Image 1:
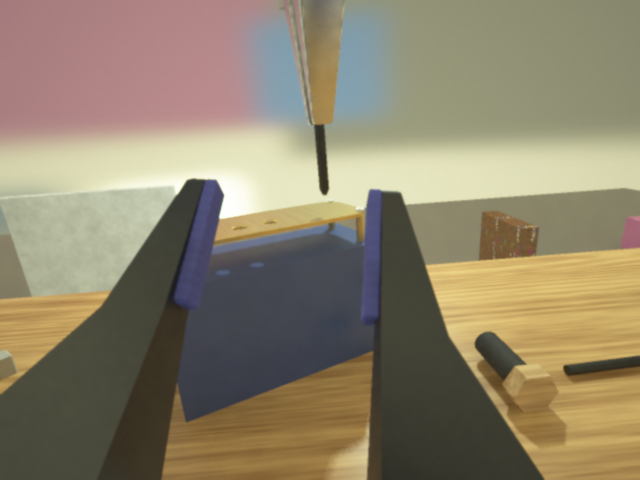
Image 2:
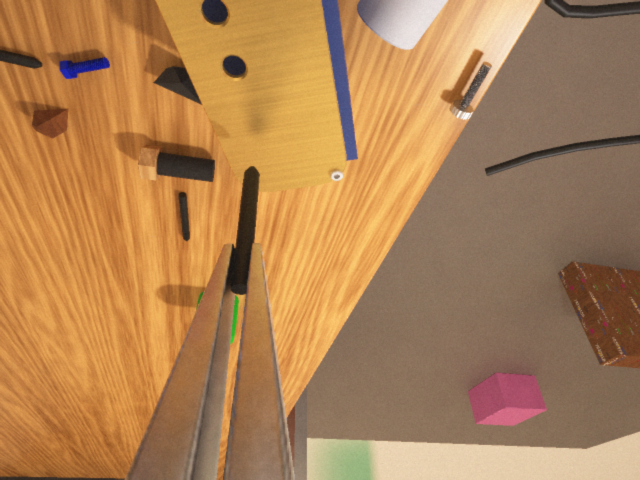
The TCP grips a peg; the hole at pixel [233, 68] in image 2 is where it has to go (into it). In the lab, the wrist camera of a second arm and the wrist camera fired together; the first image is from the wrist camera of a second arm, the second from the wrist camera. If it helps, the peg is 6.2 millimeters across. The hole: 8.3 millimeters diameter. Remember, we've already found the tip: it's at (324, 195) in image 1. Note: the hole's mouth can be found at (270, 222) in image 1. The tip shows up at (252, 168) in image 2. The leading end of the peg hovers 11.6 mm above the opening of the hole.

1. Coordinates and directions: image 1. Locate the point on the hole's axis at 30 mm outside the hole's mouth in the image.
(264, 171)
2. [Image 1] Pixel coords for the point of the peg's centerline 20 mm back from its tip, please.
(322, 162)
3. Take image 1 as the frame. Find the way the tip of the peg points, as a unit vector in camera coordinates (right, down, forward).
[0.08, 0.96, 0.28]
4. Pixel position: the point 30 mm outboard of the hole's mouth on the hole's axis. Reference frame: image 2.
(223, 119)
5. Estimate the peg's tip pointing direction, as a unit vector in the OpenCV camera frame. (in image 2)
[-0.04, -0.77, 0.64]
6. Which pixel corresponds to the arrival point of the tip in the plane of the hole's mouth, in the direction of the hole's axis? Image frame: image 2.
(254, 149)
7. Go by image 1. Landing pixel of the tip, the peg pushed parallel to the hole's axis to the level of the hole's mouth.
(326, 213)
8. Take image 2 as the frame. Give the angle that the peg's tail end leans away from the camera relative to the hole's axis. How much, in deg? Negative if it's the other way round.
-1
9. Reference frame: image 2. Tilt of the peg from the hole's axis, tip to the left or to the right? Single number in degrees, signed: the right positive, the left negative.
-1
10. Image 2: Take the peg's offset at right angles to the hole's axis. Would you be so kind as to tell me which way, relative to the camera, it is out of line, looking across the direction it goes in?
Away from the camera
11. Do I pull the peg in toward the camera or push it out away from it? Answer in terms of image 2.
Pull it in toward the camera, 33.6 mm.
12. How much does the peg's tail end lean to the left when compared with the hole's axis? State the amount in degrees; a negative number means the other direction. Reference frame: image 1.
1
